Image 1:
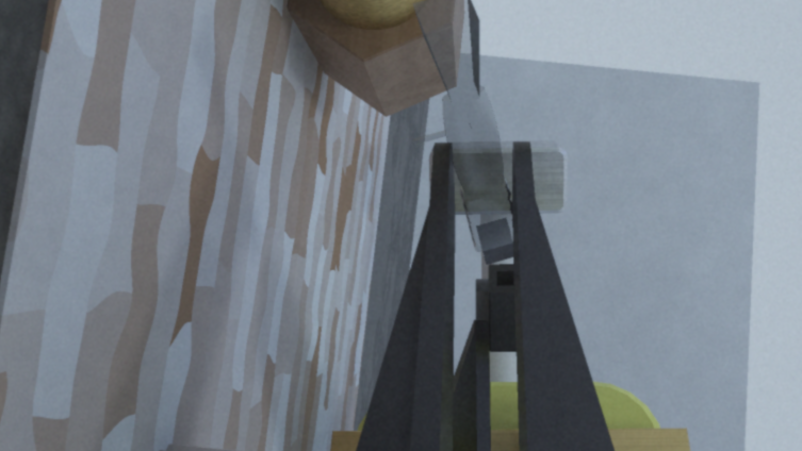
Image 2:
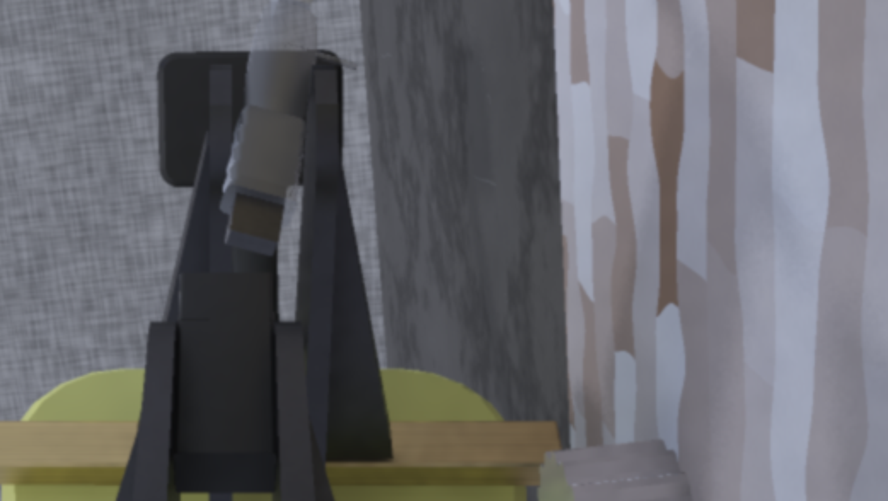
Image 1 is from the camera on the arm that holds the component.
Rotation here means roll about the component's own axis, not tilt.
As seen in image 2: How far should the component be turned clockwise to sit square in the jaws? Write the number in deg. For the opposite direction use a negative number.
-14
